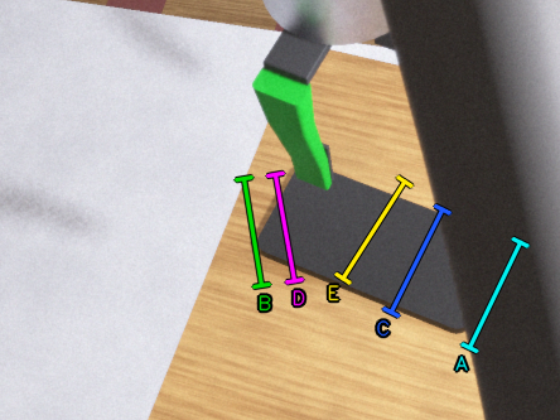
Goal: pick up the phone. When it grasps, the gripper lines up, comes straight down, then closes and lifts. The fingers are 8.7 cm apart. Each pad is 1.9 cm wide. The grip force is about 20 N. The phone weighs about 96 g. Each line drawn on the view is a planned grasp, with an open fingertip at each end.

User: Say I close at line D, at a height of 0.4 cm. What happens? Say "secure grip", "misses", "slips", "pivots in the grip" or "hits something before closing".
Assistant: slips
